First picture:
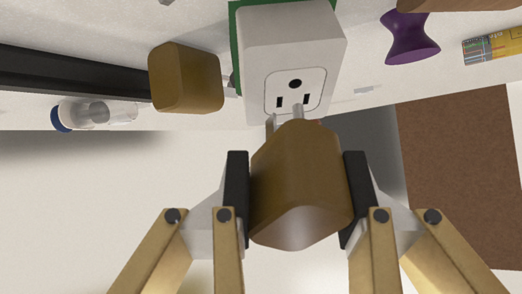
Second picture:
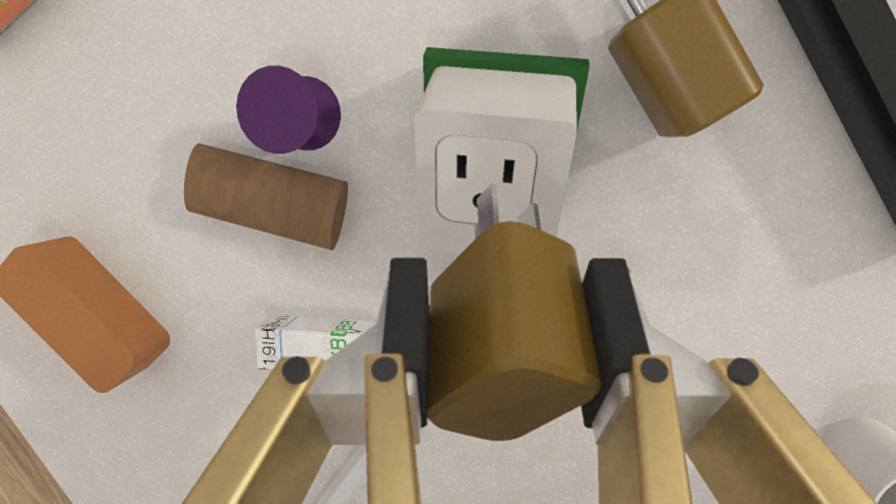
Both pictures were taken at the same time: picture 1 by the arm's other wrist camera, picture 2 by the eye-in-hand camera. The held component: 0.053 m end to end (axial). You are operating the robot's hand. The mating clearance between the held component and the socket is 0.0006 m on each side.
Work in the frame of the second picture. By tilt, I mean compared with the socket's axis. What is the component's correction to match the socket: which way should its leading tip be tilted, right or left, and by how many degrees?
Right, 9.6 degrees
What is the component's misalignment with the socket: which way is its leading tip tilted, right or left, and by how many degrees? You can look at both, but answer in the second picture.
Left, 9.6 degrees
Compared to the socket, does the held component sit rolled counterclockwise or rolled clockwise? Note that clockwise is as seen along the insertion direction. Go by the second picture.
clockwise
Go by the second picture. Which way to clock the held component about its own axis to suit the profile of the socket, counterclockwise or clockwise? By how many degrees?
counterclockwise, 31.2 deg
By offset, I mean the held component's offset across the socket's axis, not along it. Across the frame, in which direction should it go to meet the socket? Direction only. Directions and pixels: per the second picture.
left
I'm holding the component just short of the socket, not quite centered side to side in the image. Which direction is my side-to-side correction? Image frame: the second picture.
Leftward.
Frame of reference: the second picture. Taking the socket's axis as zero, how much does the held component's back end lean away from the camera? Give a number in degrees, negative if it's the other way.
6.3
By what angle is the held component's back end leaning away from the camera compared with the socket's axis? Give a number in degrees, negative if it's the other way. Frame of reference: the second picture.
6.3
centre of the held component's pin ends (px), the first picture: [289, 115]
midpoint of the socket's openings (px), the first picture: [294, 93]
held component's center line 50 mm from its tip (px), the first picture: [297, 222]
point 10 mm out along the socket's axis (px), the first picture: [298, 110]
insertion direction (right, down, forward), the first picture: [-0.15, -0.83, 0.53]
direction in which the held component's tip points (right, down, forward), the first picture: [0.01, -0.77, 0.64]
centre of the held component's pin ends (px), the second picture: [495, 212]
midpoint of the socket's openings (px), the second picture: [483, 184]
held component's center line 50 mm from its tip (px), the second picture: [508, 394]
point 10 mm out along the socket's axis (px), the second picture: [479, 207]
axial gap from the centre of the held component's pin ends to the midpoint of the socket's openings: 11.9 mm
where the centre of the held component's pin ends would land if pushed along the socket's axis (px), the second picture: [500, 185]
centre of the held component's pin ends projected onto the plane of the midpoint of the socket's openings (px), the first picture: [284, 94]
